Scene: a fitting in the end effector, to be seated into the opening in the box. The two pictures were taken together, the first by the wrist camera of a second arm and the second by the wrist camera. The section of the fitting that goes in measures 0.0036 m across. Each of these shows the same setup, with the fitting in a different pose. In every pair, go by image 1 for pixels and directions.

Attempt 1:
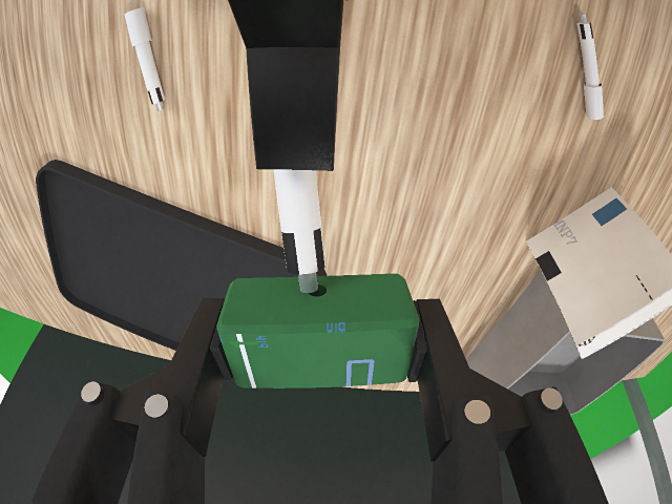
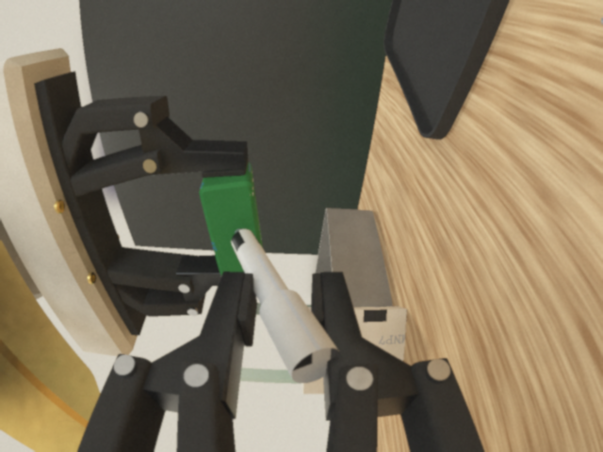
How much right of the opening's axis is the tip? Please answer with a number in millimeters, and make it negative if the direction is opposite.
-1.6
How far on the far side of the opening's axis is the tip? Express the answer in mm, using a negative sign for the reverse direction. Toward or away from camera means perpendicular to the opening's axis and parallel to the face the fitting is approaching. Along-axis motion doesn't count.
-0.4
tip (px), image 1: [309, 289]

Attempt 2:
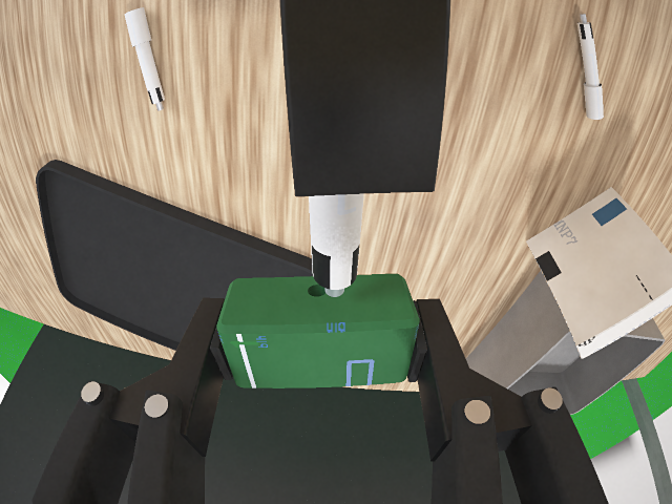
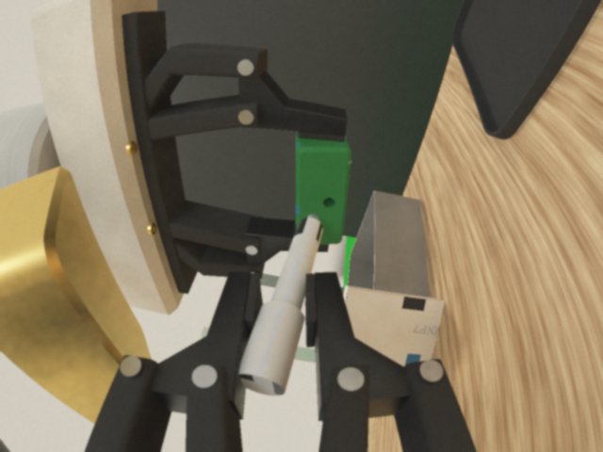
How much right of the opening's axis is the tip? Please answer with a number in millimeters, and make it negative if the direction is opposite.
+3.3
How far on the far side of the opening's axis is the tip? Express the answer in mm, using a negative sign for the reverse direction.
-5.1
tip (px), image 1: [334, 289]
